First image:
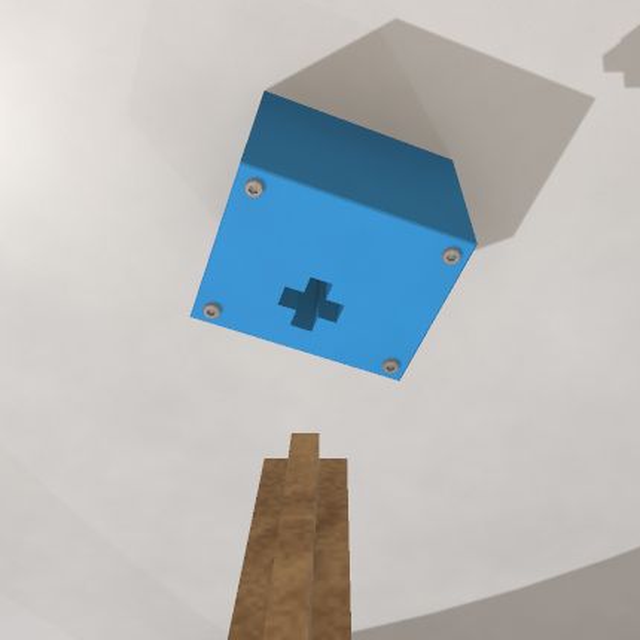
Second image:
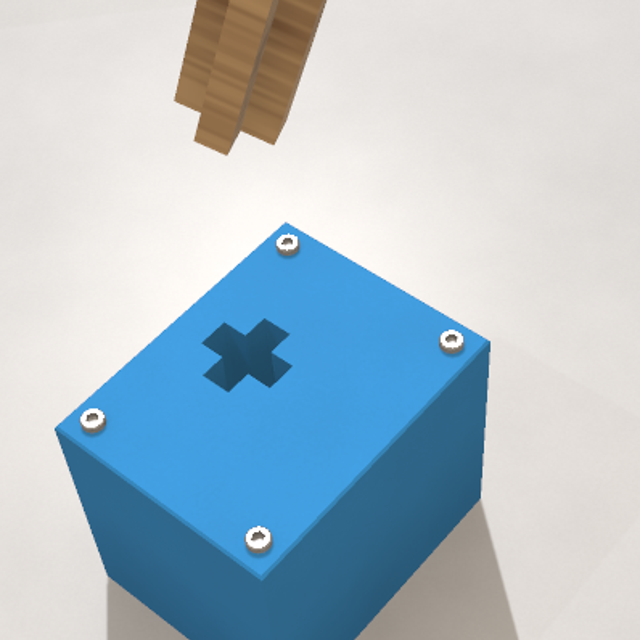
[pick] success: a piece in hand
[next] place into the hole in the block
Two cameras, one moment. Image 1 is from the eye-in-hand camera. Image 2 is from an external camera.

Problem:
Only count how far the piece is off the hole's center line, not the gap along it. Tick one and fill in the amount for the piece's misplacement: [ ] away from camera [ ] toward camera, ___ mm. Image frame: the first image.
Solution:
Toward camera, 5.5 mm
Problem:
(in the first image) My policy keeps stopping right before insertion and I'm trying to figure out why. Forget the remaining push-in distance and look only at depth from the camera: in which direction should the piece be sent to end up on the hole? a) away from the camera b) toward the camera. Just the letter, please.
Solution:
a
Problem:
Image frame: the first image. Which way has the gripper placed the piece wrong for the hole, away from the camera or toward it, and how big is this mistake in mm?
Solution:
Toward the camera, 5.5 mm.
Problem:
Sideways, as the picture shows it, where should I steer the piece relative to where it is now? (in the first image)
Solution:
Further left
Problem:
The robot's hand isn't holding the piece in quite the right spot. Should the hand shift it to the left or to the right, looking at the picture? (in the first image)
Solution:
It should shift it to the left.
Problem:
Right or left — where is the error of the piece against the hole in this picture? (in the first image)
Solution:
Right
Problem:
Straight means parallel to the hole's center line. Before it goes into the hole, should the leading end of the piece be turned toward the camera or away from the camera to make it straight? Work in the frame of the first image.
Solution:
toward
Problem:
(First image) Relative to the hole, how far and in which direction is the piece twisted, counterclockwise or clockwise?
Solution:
It's twisted 21° counterclockwise.
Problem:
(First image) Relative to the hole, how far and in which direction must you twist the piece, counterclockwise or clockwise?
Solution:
Twist it 21° clockwise.
